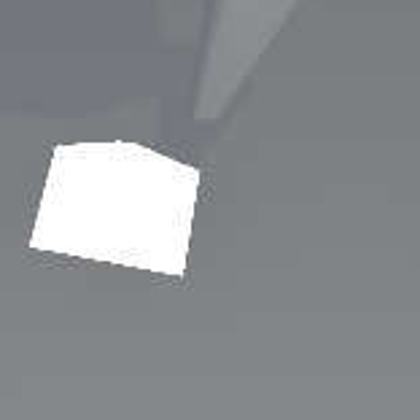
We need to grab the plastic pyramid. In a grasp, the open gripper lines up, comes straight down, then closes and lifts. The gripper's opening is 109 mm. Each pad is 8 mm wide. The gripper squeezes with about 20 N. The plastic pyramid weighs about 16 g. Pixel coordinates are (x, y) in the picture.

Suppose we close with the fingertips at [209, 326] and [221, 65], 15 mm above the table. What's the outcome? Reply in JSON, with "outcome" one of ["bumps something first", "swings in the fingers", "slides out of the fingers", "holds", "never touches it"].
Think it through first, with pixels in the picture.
Way in: clear.
Between the pads: nothing. They close 12 mm to the side of it.
Answer: {"outcome": "never touches it"}
